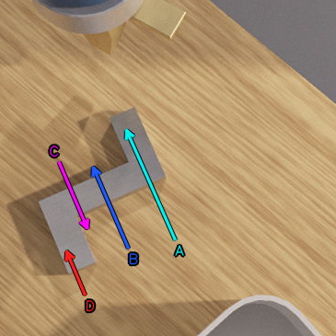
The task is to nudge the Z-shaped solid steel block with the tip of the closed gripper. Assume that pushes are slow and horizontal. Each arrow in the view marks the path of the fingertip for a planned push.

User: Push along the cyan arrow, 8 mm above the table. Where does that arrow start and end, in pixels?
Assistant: From [175, 239] to [126, 130]

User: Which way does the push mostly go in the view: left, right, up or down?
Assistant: up

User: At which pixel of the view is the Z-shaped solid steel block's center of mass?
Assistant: [103, 190]

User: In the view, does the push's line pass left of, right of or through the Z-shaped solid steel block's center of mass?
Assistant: Right of it

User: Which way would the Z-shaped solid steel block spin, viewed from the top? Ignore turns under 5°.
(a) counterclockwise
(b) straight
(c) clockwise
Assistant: a
